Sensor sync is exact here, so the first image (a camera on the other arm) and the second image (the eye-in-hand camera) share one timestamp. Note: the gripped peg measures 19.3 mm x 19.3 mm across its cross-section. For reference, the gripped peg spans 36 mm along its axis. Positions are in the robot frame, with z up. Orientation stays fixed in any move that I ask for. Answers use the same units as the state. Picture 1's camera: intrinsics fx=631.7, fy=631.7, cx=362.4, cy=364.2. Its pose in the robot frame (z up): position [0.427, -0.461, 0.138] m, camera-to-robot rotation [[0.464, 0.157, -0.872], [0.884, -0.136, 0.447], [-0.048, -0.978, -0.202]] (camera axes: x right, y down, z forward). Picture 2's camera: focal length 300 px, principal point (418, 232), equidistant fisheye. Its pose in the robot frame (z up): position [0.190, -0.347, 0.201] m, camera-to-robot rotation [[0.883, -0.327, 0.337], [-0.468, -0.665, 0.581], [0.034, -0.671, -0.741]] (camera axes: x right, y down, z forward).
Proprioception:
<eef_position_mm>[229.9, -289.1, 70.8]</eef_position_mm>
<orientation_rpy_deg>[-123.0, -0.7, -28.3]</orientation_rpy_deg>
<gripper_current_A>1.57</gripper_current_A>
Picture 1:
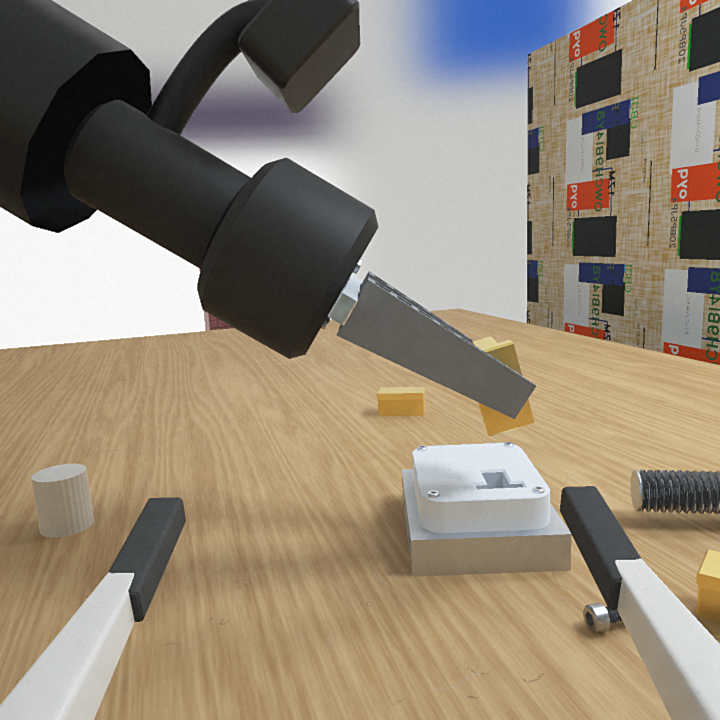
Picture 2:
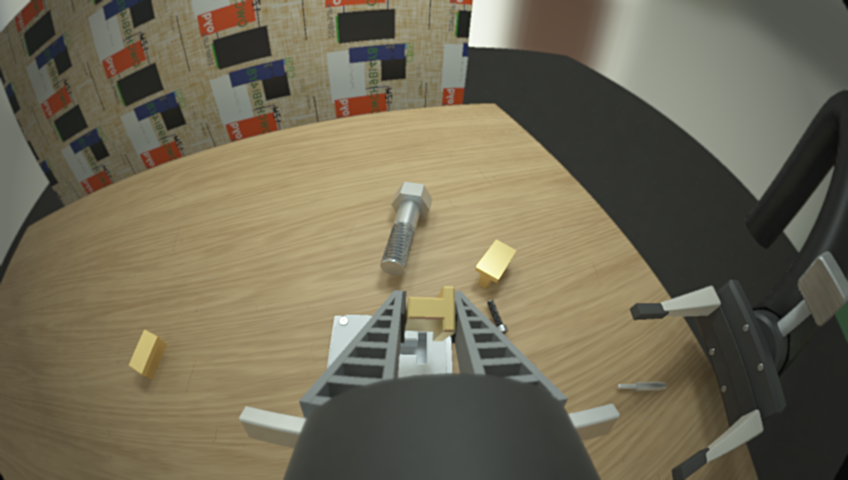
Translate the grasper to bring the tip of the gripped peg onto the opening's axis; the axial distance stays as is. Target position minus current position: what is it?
[-7.3, 0.2, 0.0]
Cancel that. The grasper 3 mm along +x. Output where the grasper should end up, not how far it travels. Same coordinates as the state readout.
[232.9, -289.1, 70.8]
